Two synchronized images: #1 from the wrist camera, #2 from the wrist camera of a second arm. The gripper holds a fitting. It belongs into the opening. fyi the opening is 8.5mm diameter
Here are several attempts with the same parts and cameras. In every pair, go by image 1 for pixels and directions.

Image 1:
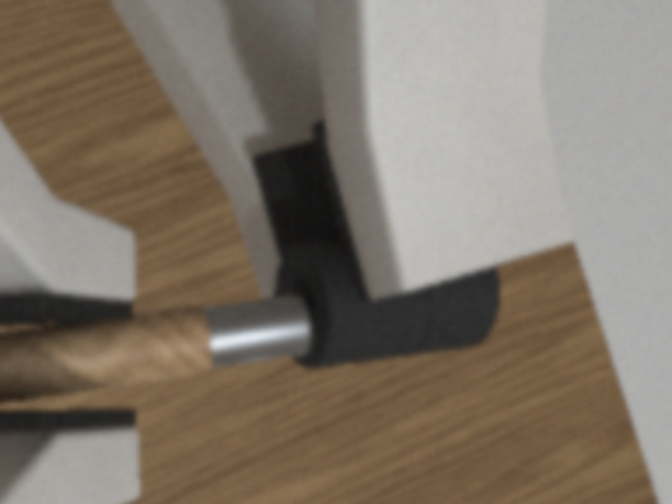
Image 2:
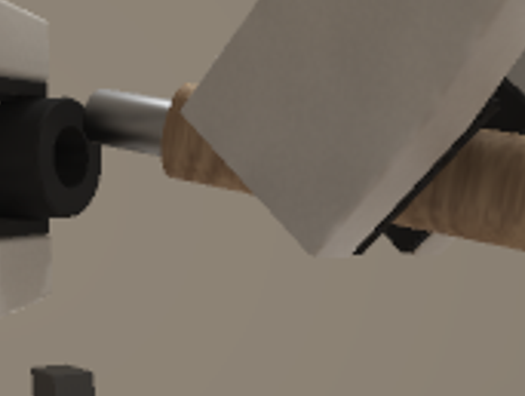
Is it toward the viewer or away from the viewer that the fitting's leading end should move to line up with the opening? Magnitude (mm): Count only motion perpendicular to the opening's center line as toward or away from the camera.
6 mm away
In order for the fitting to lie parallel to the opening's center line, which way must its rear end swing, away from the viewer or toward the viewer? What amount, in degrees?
12 degrees toward
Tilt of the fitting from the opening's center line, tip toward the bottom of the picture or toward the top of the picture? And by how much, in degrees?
1 degree up
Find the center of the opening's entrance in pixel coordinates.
[300, 307]
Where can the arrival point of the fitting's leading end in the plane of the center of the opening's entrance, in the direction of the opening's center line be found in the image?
[322, 321]
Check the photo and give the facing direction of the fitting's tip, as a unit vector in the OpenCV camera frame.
[0.99, -0.15, 0.05]

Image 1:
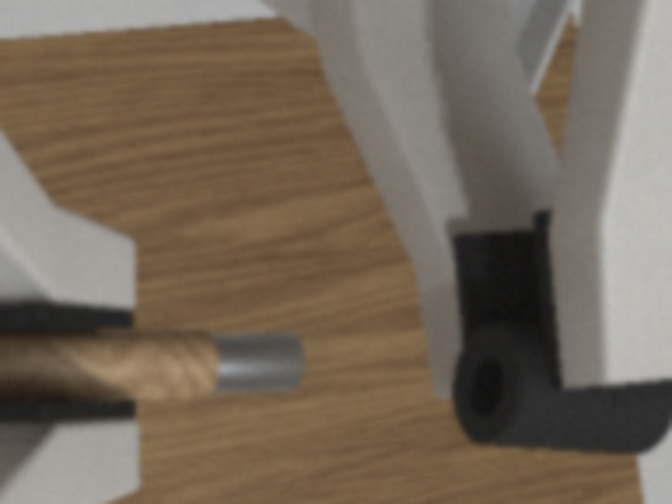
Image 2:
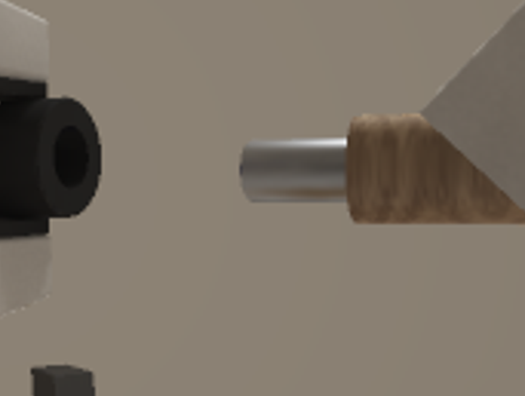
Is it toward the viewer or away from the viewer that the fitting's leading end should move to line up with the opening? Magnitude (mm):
3 mm toward
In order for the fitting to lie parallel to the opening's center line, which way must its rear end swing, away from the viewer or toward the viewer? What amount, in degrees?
0 degrees
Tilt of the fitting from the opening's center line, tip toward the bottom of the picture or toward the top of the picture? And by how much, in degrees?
5 degrees up
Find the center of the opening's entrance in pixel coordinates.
[484, 384]
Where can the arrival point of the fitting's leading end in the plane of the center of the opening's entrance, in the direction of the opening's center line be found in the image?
[473, 376]
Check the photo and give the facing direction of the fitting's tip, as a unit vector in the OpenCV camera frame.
[0.96, -0.02, 0.26]

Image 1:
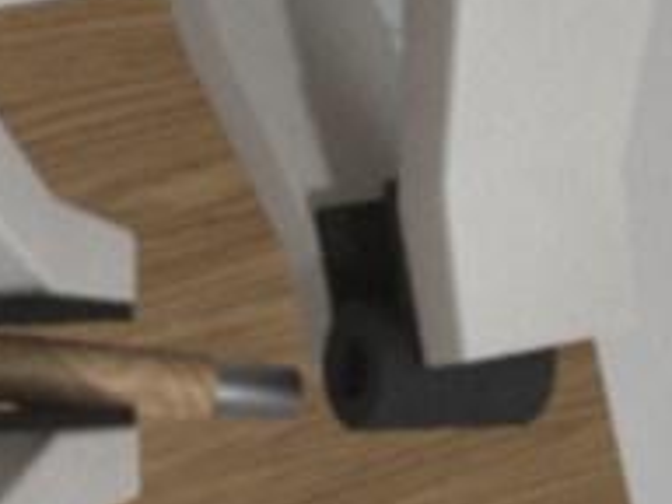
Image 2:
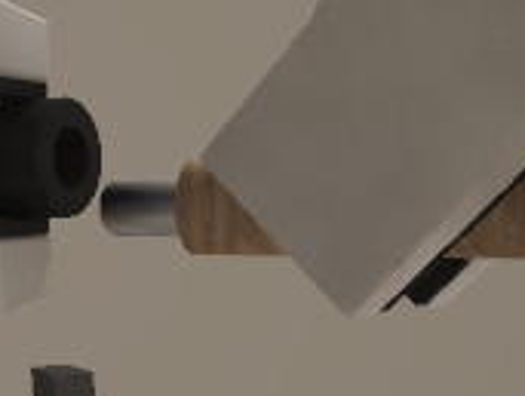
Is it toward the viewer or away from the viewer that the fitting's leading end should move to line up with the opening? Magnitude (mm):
7 mm toward
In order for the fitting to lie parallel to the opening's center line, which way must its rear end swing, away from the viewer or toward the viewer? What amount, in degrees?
0 degrees
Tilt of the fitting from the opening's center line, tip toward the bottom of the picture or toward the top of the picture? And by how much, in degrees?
6 degrees down
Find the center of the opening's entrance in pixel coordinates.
[350, 367]
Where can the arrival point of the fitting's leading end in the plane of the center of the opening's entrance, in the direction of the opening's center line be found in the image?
[325, 394]
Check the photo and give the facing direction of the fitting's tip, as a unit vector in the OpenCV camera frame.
[0.96, 0.08, 0.27]

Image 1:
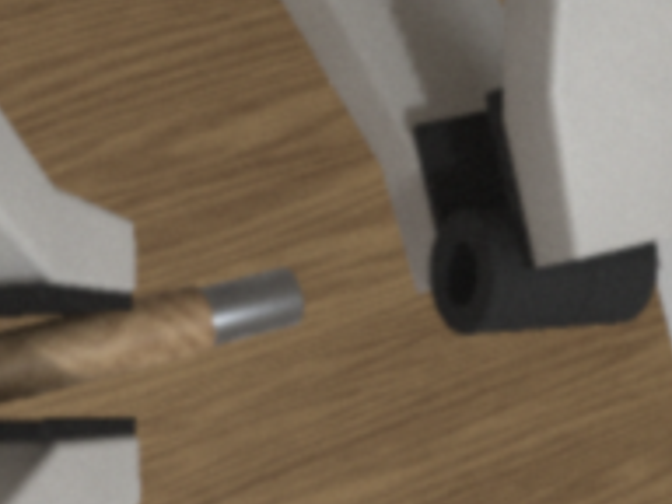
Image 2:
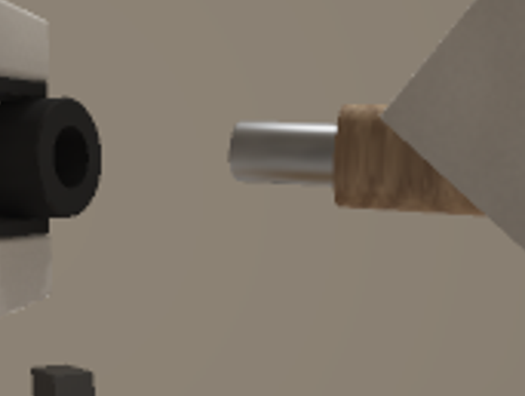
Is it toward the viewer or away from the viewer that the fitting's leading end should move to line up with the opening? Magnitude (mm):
0 mm
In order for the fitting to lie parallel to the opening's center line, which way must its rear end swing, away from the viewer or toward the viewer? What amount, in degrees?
3 degrees toward
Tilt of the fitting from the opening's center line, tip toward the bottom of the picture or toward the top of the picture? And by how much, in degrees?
10 degrees up
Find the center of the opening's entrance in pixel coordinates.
[459, 273]
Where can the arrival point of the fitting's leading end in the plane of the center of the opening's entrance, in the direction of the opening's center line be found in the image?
[460, 284]
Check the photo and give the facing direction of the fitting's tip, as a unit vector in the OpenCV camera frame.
[0.96, -0.24, 0.16]

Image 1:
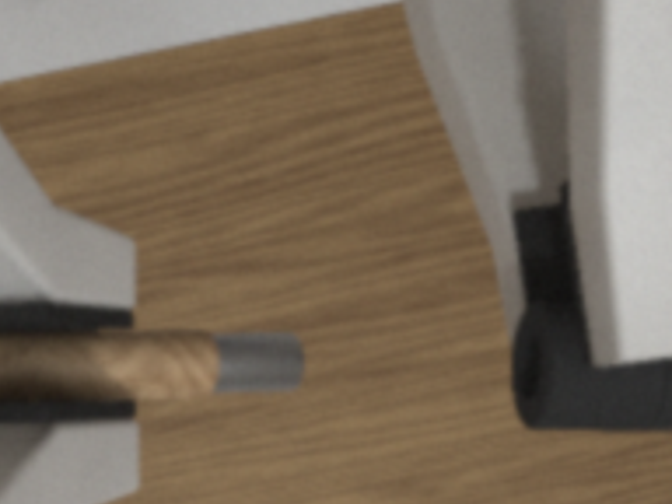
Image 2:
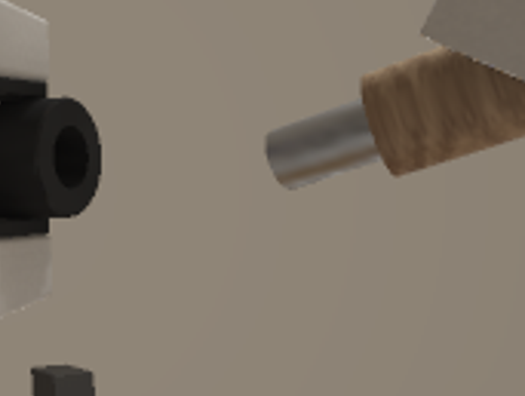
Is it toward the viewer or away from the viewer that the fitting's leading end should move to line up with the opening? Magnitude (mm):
1 mm toward
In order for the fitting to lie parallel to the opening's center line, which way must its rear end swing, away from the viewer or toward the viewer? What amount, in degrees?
17 degrees away
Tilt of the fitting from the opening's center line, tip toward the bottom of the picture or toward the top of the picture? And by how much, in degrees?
2 degrees up
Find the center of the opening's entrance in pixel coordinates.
[529, 365]
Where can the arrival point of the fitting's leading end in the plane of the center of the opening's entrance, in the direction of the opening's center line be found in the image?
[526, 366]
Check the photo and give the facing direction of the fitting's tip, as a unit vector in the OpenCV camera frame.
[0.96, -0.02, 0.26]

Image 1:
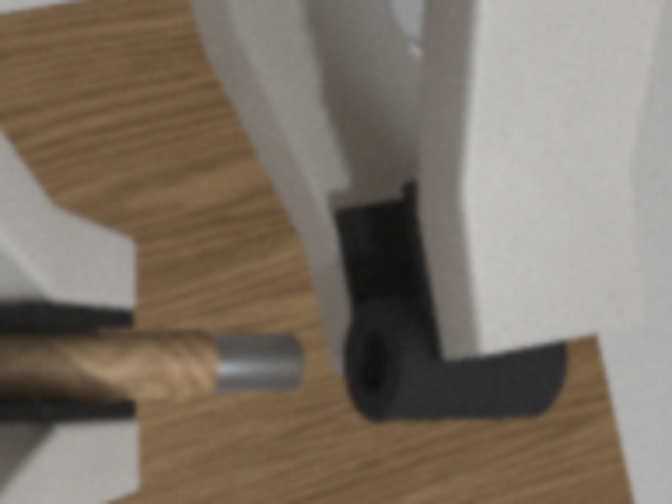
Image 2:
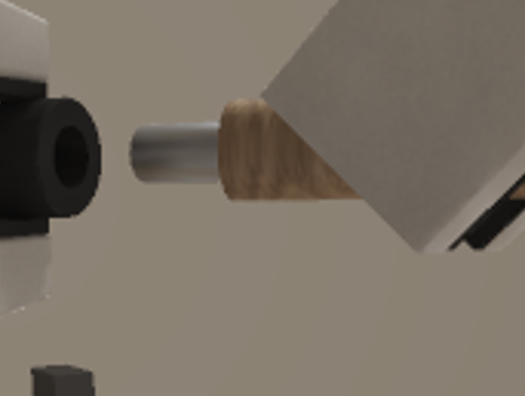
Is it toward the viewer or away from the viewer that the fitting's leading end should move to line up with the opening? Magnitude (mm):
0 mm
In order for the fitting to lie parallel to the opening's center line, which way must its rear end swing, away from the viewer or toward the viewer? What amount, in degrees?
0 degrees
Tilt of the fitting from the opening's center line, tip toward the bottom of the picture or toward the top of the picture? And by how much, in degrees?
0 degrees
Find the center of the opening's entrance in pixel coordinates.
[370, 360]
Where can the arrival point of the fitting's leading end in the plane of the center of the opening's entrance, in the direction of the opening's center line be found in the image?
[370, 360]
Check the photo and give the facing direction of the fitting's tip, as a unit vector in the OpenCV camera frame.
[0.96, -0.02, 0.26]
